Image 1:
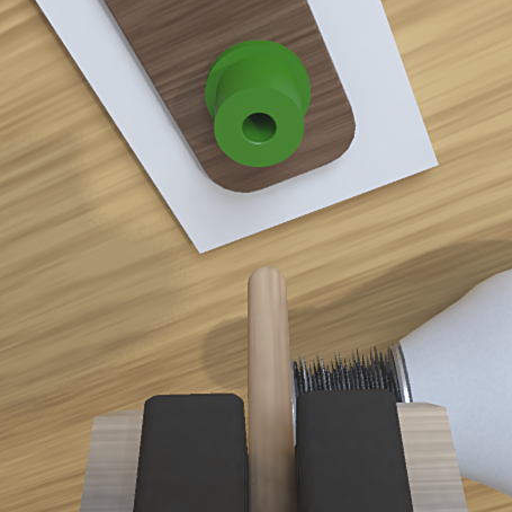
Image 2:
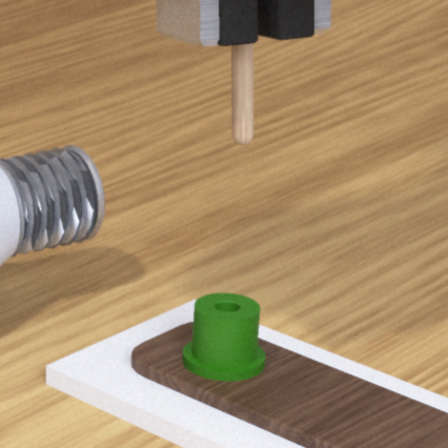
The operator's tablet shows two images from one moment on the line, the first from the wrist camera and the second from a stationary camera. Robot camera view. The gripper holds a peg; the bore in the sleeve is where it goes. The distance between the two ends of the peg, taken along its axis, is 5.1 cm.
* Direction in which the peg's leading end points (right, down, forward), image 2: [0.05, 0.96, 0.28]
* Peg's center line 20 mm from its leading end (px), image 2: (242, 54)
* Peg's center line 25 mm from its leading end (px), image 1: (271, 461)
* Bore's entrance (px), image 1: (259, 128)
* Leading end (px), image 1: (266, 271)
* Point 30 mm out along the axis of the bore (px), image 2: (235, 184)
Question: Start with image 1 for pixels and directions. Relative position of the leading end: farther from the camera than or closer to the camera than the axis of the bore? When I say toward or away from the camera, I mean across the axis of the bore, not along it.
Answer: Closer
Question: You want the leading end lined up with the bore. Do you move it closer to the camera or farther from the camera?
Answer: Farther
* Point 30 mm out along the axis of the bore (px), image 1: (262, 237)
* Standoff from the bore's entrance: 40.4 mm
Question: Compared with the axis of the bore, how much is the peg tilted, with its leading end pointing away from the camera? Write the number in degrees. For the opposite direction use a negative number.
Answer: -9.0
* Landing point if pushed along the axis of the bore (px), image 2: (231, 311)
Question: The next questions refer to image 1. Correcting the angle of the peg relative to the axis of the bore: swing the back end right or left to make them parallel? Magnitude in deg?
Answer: Right, 0.5 degrees
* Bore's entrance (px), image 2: (227, 306)
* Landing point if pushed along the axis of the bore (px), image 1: (260, 113)
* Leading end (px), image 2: (242, 145)
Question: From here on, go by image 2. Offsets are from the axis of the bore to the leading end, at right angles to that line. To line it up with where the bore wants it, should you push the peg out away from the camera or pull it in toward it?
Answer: Push out
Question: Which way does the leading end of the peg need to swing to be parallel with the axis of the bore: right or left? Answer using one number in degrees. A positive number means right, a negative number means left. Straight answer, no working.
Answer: -4.1
